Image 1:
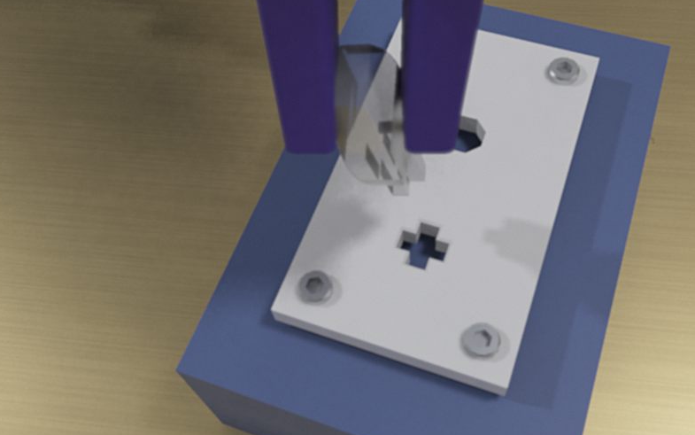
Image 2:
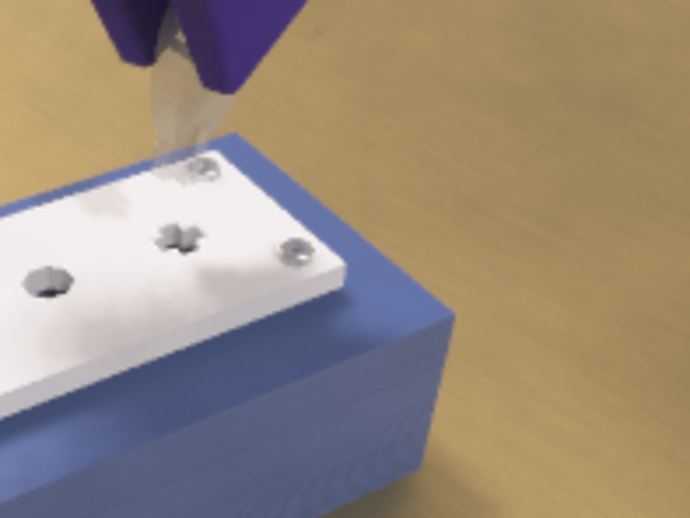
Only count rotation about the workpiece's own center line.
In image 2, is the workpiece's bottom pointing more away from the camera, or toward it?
away
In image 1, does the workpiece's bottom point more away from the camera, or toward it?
away
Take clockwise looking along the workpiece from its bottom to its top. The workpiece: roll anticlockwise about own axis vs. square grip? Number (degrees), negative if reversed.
4
